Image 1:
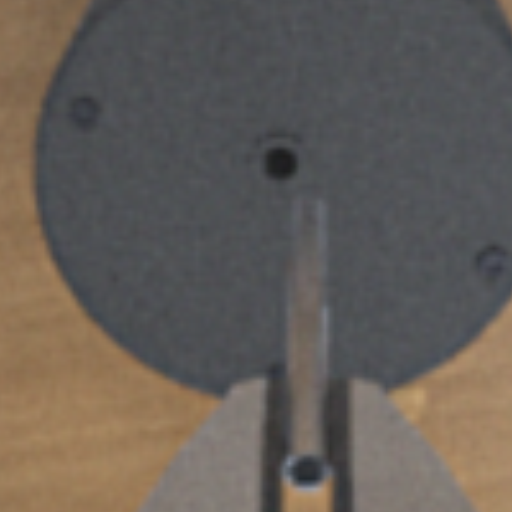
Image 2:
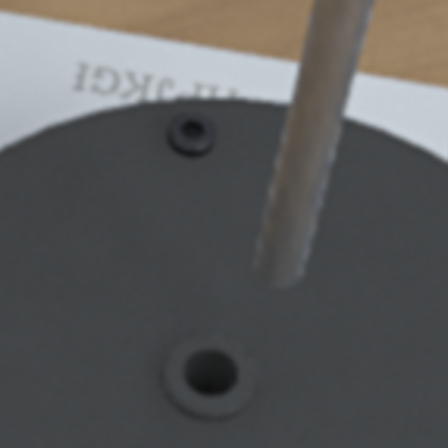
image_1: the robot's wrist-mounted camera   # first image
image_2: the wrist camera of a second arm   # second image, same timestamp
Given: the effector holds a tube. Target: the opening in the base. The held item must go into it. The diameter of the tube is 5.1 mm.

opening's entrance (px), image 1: (280, 163)
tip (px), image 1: (308, 208)
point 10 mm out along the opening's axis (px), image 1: (279, 185)
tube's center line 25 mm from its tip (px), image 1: (307, 274)
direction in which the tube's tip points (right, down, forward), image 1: [0.00, -0.47, 0.88]
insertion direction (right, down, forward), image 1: [0.00, -0.48, 0.88]
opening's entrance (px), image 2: (210, 372)
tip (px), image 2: (278, 267)
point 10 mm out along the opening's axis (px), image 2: (221, 323)
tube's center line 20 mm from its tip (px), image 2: (308, 144)
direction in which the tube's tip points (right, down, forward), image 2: [-0.01, 0.43, 0.90]
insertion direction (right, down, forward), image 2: [-0.01, 0.42, 0.91]
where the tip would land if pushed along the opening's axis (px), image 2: (252, 367)
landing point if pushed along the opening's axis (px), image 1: (308, 163)
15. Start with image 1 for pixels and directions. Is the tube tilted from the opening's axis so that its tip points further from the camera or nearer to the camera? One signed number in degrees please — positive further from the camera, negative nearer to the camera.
1
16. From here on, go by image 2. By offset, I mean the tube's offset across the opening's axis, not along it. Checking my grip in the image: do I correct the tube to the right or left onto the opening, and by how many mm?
Left, 4.3 mm
